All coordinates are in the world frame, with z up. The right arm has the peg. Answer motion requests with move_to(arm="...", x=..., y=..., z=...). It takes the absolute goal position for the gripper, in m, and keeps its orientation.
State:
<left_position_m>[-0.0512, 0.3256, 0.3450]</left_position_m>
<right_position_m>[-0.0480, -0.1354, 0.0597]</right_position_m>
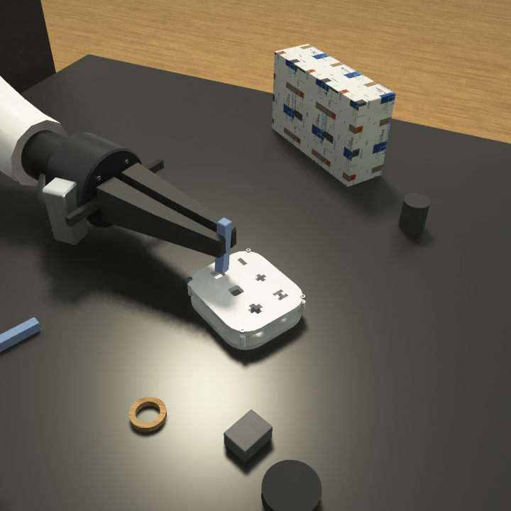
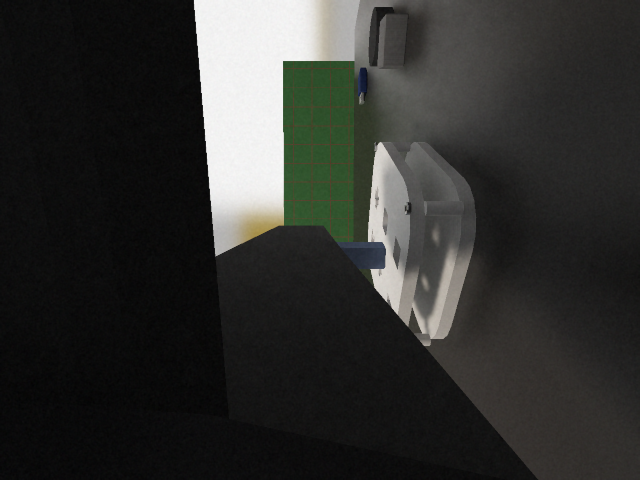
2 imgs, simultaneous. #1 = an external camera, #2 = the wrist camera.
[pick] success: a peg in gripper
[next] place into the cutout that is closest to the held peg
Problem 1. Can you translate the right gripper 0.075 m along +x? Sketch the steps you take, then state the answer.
Now at [-0.0480, -0.1354, 0.0597]
Move by [0.0750, 0.0000, 0.0000]
x: -0.0480 + 0.0750 = 0.0270
y: -0.1354 + 0.0000 = -0.1354
z: 0.0597 + 0.0000 = 0.0597
Answer: move_to(arm="right", x=0.0270, y=-0.1354, z=0.0597)
